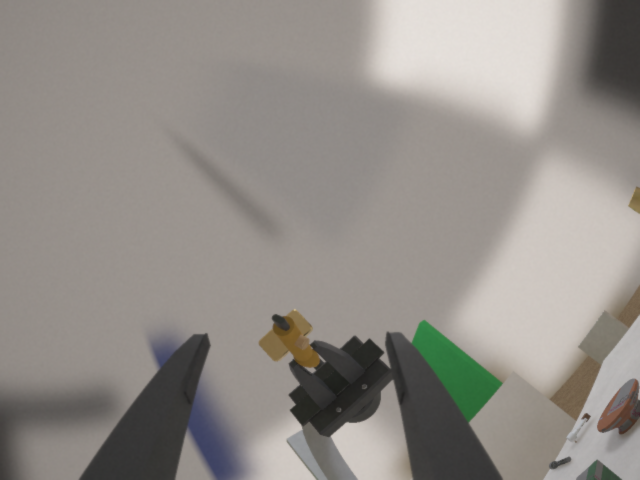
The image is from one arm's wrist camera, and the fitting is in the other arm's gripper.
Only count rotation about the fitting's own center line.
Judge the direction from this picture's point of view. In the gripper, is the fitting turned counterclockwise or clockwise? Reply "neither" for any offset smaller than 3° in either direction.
Counterclockwise
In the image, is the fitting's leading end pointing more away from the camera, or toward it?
Toward
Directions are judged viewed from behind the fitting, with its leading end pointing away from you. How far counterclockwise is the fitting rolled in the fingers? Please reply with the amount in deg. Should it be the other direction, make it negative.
-19.9
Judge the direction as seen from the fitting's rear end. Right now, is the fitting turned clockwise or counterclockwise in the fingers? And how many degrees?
19.9° clockwise
